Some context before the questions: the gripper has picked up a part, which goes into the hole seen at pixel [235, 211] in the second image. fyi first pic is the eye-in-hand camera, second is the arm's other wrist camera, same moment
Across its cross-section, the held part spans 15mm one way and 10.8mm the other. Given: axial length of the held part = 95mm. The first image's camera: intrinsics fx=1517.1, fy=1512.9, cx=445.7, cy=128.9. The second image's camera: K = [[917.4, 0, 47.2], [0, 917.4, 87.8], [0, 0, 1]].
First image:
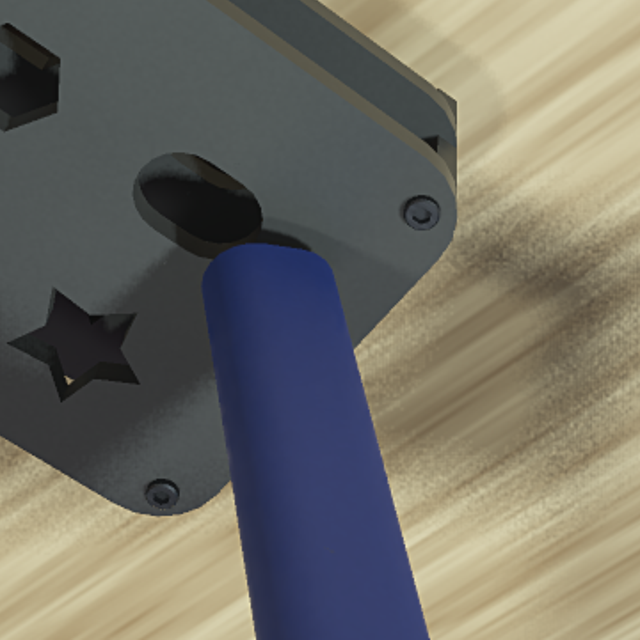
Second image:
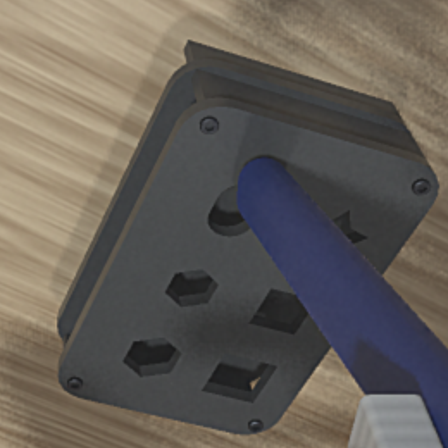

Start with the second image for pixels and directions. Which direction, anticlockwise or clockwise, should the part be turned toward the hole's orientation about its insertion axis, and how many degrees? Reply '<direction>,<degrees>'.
clockwise,18.7
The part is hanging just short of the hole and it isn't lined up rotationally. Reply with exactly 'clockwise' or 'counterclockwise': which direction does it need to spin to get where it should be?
clockwise
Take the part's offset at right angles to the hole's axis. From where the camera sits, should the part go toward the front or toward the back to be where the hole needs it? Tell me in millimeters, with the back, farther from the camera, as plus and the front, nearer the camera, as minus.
+8.2 mm
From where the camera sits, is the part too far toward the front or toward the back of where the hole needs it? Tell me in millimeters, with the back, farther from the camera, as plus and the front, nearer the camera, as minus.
-8.2 mm
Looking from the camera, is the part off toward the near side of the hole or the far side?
Near side
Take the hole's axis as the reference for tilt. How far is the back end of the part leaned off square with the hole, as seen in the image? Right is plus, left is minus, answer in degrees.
9.1°
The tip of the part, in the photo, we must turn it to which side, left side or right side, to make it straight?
right
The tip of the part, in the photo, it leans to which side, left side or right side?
left
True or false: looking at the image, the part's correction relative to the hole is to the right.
False
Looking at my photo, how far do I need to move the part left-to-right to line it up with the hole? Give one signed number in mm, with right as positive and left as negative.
-6.6 mm
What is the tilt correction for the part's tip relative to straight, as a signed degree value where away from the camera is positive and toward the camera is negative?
-13.8°
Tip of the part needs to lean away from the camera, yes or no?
No
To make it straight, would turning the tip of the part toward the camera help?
Yes
